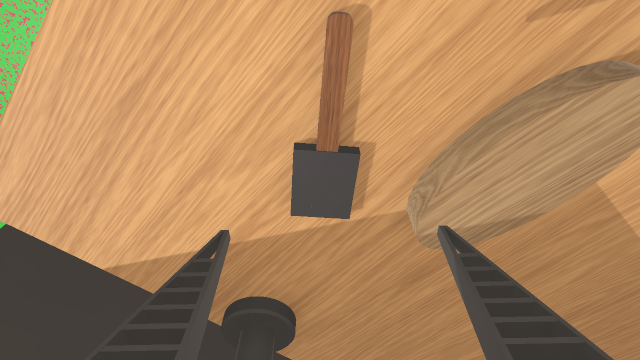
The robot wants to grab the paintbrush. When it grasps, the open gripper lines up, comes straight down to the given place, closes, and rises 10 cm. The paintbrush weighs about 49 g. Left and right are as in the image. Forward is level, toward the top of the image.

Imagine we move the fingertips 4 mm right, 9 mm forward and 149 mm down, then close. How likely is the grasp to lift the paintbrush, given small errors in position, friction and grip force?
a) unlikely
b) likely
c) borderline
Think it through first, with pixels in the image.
Open fingertips: (275, 94) and (387, 92)
Their height above the table: 6 mm
Way in: clear.
The fingers overlap it by 6 mm from their tips.
Width at the pads: 17 mm
Once gripped, the pads press on it about 5° from head-on.
Weight: about 49 g
Center of mass: (326, 152), 51 mm horizontally from the middle of where it's gripped
The pads can hold that.
Answer: b

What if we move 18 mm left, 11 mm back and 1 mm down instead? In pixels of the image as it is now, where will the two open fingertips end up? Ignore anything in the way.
(193, 251) and (391, 247)

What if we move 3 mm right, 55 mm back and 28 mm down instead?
(259, 272) and (410, 269)

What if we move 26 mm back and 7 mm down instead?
(240, 265) and (422, 261)

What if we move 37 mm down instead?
(245, 185) and (416, 181)

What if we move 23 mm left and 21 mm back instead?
(184, 269) and (376, 265)

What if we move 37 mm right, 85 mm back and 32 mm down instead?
(318, 300) and (456, 297)

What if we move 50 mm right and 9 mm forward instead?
(350, 217) and (566, 212)

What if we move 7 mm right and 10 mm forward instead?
(243, 216) and (459, 211)
